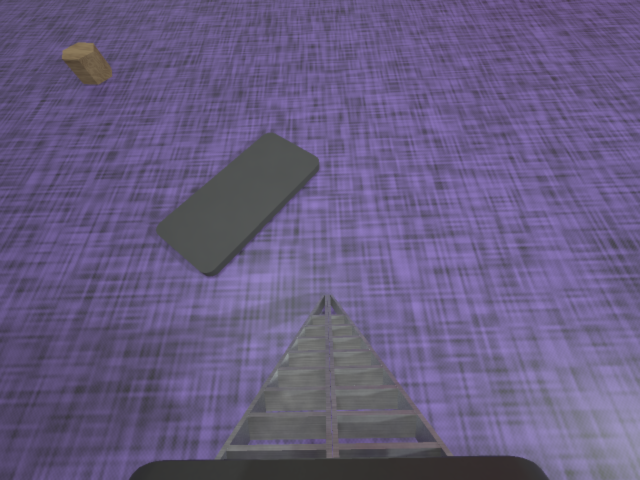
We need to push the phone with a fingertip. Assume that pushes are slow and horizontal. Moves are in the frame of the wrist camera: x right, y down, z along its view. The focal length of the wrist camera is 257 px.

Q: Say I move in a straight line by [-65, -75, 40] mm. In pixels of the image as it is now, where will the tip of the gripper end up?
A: [250, 200]

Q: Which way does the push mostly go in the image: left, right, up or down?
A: up

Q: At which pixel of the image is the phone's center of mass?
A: [244, 195]

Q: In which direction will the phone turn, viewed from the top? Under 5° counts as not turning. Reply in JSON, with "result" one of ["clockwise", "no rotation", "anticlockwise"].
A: {"result": "no rotation"}
